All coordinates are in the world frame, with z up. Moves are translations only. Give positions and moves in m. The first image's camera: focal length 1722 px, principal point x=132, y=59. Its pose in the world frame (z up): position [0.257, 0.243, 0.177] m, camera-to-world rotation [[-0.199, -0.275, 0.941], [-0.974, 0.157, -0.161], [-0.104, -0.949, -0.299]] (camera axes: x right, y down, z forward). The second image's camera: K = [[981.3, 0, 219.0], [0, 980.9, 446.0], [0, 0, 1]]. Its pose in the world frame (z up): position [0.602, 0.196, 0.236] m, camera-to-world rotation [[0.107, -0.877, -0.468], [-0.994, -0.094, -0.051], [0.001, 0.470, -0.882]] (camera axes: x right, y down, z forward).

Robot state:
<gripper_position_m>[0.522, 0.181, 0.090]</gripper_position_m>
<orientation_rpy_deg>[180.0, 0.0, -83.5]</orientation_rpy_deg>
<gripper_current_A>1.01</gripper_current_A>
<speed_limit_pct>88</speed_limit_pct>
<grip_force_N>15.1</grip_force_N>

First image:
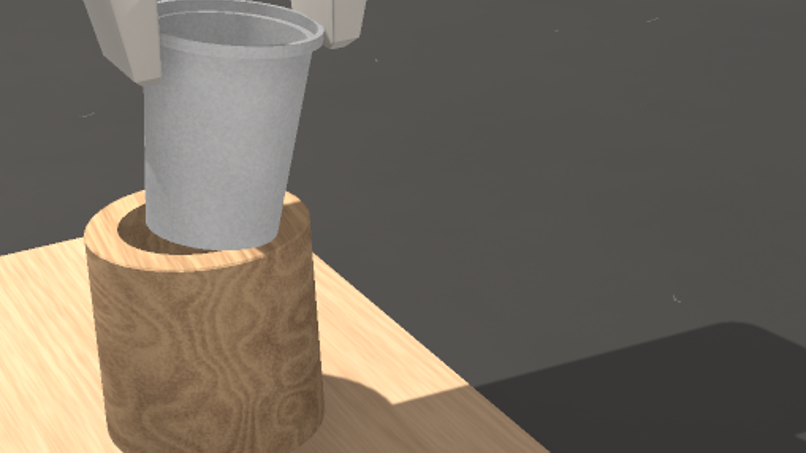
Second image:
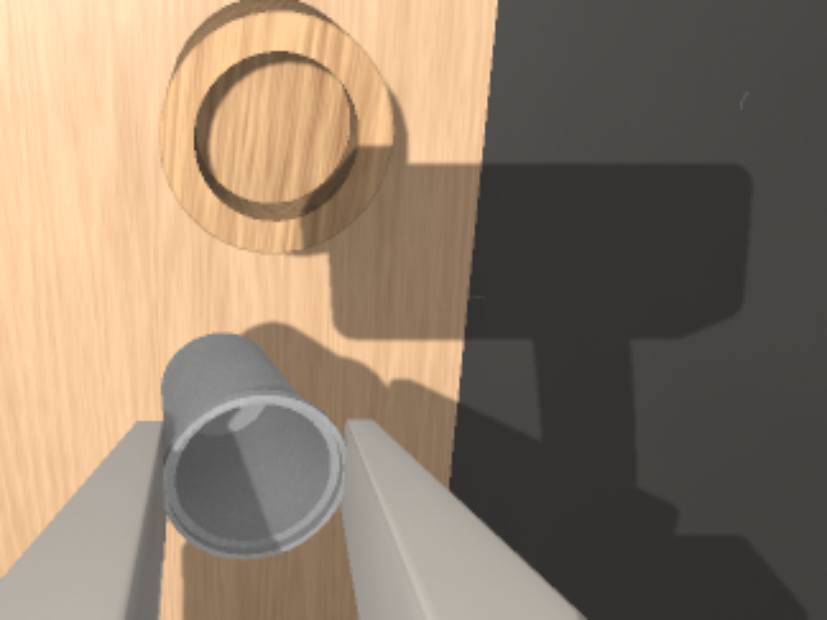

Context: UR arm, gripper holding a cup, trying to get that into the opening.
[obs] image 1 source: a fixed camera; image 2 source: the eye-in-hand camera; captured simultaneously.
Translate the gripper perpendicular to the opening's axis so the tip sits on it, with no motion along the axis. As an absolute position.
[0.566, 0.175, 0.090]
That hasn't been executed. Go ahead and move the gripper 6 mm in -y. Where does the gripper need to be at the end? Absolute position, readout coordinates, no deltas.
[0.522, 0.175, 0.090]
